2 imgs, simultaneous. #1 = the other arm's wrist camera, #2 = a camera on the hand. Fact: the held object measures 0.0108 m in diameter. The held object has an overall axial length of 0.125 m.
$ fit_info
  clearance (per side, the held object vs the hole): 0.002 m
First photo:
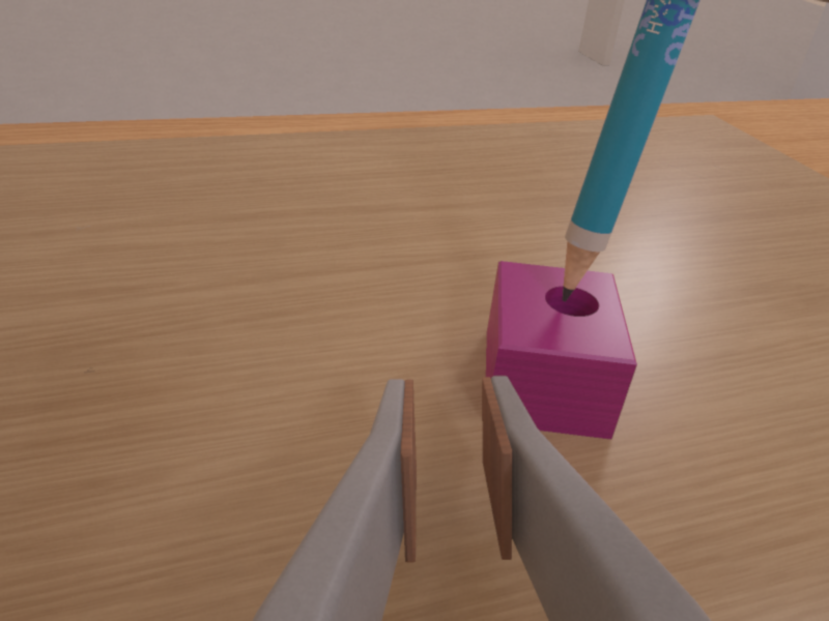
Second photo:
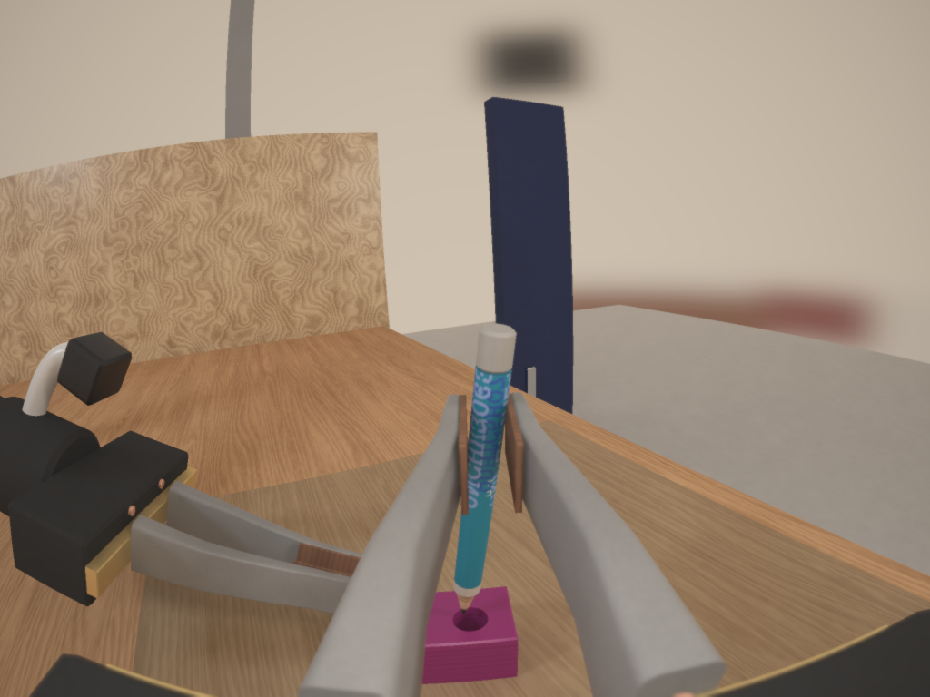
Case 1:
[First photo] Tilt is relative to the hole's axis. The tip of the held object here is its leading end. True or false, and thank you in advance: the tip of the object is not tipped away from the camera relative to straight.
True
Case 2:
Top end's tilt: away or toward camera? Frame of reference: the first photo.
away
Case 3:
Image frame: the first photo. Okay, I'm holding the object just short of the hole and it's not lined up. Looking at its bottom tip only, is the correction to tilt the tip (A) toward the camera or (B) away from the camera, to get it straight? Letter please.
B
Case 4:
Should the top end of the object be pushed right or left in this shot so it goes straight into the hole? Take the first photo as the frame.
Left.
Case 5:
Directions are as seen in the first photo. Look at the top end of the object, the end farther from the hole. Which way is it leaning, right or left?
Right
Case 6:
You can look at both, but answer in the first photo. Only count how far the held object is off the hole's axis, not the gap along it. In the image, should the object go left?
No
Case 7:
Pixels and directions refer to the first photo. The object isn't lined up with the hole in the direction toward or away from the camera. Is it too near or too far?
Too near
